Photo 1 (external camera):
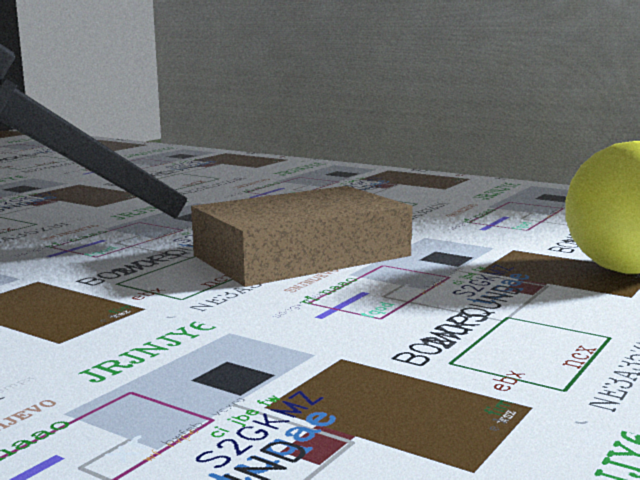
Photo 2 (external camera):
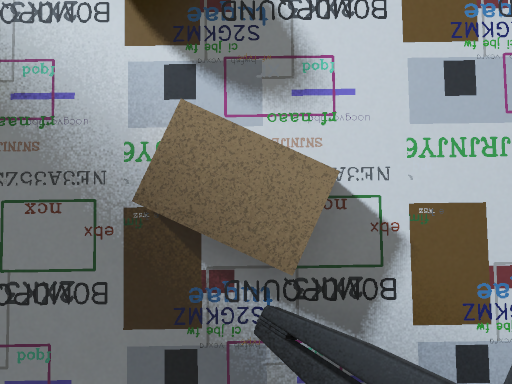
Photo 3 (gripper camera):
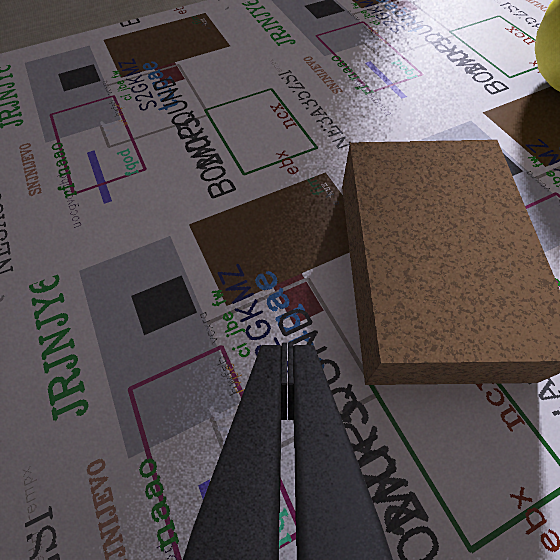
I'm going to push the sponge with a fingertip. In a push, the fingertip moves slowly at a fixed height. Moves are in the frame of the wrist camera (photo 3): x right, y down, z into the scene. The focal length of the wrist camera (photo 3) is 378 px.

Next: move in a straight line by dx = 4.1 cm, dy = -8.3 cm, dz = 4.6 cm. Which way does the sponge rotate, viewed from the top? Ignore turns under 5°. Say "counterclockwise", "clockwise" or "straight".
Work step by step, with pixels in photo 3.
The push goes from (287, 359) to (376, 152).
In photo 3, it goes mostly up.
The center of mass is at (436, 252). Projected to the push's height, it's at (442, 242).
The push's line passes left of the center of mass.
Pushing up, left of the center of mass, turns it clockwise.
Answer: clockwise
